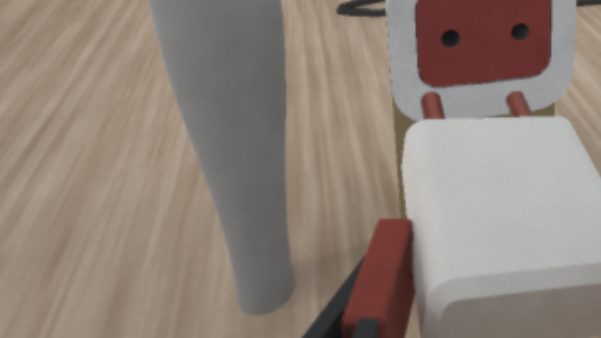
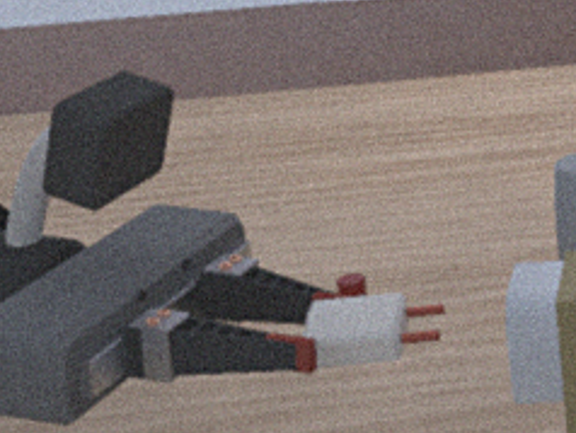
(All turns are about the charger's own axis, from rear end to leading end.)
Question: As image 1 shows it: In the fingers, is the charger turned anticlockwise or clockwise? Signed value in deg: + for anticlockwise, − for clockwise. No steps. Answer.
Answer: -10
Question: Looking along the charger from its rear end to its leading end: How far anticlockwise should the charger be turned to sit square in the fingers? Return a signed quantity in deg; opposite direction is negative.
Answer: 10
